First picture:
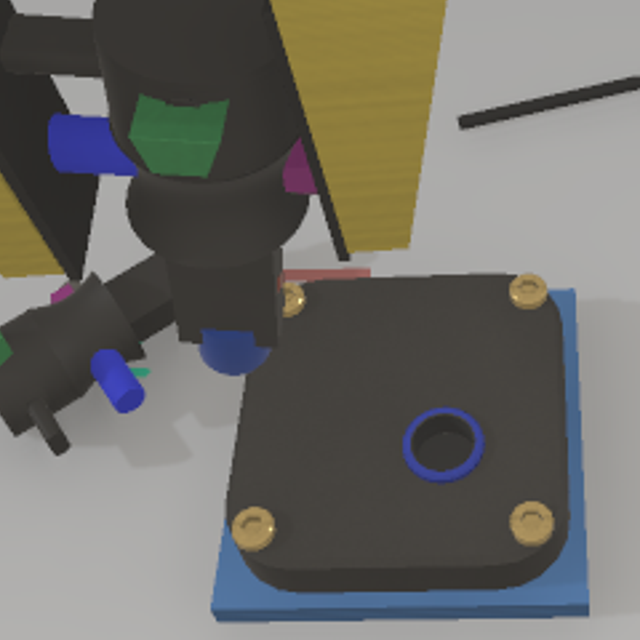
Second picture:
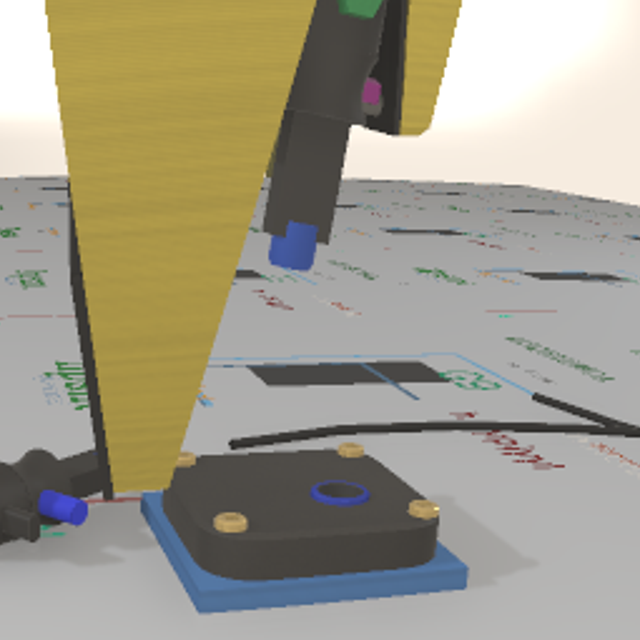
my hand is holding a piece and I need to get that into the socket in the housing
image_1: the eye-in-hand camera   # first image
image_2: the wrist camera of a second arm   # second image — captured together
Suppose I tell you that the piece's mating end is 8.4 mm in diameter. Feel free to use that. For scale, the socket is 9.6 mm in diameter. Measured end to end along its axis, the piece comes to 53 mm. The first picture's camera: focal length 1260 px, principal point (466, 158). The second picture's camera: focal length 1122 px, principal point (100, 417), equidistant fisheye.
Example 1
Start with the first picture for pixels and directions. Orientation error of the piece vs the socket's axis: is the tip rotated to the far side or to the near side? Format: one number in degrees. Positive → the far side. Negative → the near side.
3
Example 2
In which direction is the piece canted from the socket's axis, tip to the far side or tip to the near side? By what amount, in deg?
3 deg to the far side
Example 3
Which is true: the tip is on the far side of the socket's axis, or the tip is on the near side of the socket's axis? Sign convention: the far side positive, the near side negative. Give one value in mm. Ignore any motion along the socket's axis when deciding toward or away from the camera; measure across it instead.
-8.3
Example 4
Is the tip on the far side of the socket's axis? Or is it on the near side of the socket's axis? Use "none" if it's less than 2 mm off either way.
Near side
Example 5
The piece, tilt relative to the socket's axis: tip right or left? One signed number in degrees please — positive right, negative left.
-9
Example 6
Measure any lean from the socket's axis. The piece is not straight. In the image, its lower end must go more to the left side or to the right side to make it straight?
right
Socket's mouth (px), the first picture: (442, 441)
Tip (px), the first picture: (236, 349)
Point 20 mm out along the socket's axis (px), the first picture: (428, 371)
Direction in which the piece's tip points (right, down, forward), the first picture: [-0.08, 0.66, 0.75]
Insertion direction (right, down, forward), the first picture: [0.09, 0.67, 0.74]
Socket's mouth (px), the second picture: (340, 490)
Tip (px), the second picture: (289, 267)
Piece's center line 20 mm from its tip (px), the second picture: (309, 160)
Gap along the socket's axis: 49.6 mm
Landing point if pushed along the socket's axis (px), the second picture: (277, 520)
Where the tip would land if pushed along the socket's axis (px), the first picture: (311, 537)
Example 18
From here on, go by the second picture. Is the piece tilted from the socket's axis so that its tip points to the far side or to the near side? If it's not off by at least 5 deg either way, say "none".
none
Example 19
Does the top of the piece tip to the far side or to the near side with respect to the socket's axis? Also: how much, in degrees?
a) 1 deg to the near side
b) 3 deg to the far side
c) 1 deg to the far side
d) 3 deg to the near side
b
